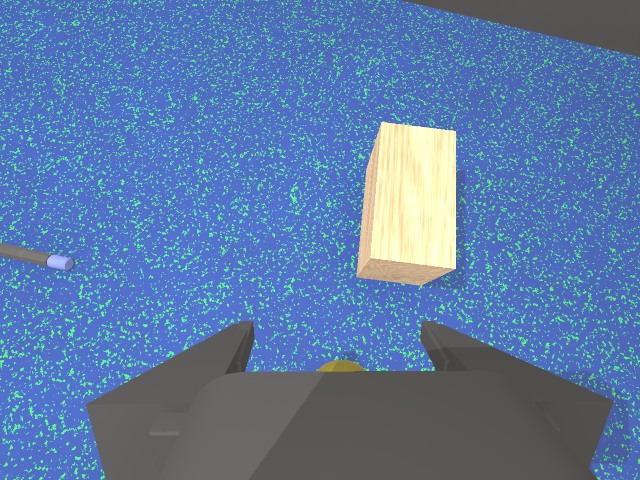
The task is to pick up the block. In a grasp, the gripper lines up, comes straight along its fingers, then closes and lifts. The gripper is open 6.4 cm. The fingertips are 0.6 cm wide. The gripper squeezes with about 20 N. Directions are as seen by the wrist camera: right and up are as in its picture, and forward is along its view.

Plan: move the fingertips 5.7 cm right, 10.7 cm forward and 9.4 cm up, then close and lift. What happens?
It's held firmly, and lifts cleanly.

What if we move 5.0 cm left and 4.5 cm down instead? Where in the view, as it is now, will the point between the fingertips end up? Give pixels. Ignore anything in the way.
(208, 446)

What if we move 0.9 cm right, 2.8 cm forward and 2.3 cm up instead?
(353, 265)
